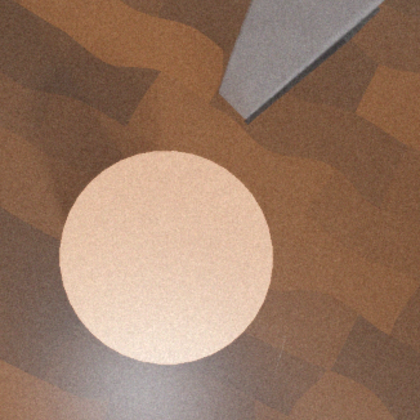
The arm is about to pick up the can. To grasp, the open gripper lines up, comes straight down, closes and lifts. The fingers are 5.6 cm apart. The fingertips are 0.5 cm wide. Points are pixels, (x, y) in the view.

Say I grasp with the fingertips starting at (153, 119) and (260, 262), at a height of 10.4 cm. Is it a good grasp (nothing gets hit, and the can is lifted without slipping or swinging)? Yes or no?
No
